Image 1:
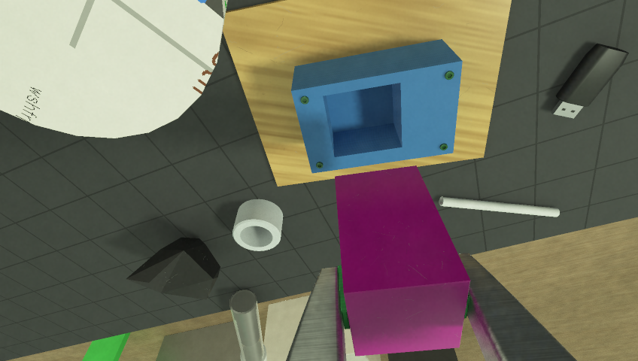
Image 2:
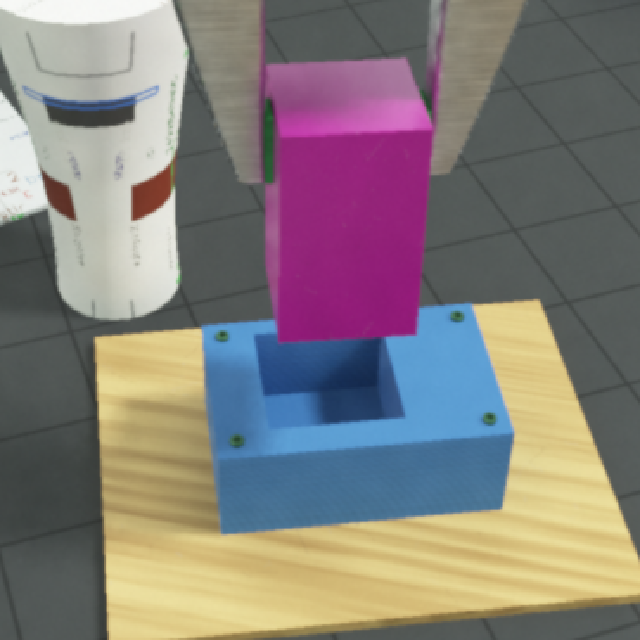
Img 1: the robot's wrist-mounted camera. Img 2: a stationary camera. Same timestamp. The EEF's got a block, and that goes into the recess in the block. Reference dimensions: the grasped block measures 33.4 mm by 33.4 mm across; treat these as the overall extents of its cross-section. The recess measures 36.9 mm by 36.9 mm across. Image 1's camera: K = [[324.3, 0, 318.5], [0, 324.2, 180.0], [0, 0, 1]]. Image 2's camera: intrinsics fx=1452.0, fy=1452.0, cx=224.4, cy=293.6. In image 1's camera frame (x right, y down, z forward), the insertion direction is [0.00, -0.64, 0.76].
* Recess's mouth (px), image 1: (364,123)
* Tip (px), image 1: (377,202)
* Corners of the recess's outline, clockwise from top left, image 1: (322,96), (400,82), (402,147), (334,157)
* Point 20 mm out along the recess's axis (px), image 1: (369,145)
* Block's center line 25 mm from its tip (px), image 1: (387,243)
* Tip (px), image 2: (338,298)
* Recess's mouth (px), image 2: (327,374)
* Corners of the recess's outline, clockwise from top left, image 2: (253,334), (381,323), (405,417), (268,429)
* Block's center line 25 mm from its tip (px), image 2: (341,214)
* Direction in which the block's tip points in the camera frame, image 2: [0.01, 0.80, 0.60]
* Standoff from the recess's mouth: 42.3 mm
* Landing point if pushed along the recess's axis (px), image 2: (333,414)
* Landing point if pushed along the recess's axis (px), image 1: (366,147)
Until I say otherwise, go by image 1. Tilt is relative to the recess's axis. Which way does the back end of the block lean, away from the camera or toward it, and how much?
Toward the camera, 5 degrees.
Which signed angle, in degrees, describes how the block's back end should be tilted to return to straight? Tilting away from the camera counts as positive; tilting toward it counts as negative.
+5°
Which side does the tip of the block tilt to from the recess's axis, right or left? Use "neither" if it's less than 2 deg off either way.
neither
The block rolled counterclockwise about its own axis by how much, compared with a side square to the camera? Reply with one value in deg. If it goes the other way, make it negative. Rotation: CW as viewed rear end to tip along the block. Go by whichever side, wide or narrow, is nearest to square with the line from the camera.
-7
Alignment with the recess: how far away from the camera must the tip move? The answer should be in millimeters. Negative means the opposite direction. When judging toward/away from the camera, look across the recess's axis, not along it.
-15.1
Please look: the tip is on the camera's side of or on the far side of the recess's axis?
Far side
